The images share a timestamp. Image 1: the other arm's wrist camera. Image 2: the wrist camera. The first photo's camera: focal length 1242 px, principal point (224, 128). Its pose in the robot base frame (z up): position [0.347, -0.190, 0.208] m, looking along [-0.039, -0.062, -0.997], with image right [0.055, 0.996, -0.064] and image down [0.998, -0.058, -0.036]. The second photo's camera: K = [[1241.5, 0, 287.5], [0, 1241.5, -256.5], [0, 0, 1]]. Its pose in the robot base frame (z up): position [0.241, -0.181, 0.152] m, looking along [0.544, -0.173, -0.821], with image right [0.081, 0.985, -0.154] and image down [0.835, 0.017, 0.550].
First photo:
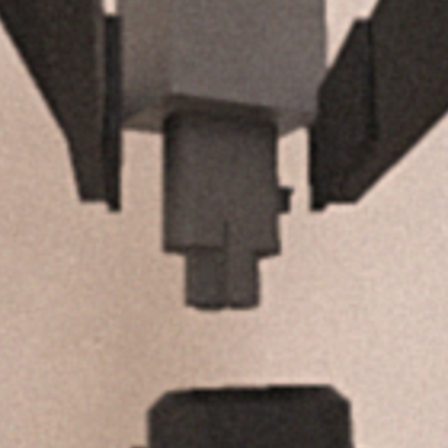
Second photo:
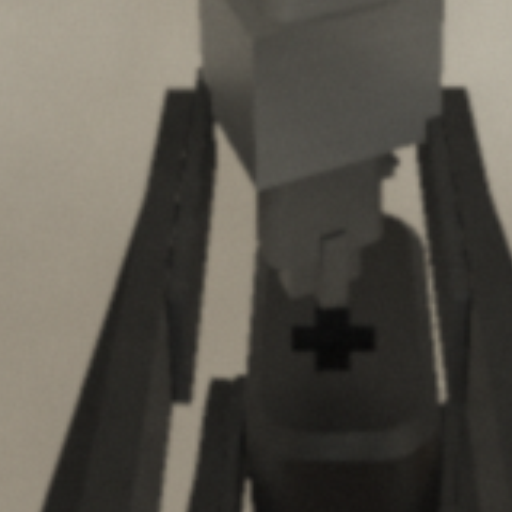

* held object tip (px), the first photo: (222, 307)
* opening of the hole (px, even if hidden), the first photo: (234, 394)
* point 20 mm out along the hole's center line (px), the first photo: (227, 209)
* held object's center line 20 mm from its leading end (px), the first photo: (220, 127)
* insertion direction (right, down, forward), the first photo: [0.04, 0.96, -0.27]
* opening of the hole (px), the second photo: (332, 336)
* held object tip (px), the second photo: (320, 280)
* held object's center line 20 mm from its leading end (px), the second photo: (318, 122)
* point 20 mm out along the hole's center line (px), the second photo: (326, 186)
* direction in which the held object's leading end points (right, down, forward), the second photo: [0.02, 0.94, 0.34]
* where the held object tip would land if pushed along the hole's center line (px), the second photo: (322, 346)
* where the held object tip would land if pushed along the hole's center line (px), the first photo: (225, 394)

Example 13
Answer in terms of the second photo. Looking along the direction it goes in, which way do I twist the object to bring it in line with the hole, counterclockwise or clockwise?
Twist it 24° clockwise.

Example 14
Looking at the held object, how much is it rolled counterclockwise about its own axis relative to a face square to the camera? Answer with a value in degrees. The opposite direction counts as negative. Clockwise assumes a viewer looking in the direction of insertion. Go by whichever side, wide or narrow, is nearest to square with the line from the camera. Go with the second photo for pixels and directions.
24

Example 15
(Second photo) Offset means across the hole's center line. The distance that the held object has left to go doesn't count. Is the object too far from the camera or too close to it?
Too close to the camera, by 1.3 mm.

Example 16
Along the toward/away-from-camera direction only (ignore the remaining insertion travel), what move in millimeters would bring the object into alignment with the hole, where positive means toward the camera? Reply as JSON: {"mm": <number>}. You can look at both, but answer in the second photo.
{"mm": -1.3}

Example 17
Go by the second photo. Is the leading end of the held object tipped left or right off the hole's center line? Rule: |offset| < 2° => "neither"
neither

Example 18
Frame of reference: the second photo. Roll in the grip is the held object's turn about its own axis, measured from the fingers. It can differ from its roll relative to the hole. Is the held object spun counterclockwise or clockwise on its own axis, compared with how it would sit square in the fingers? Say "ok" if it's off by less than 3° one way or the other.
counterclockwise

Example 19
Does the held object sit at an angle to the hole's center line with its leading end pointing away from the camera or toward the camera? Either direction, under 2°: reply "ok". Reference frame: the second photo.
ok
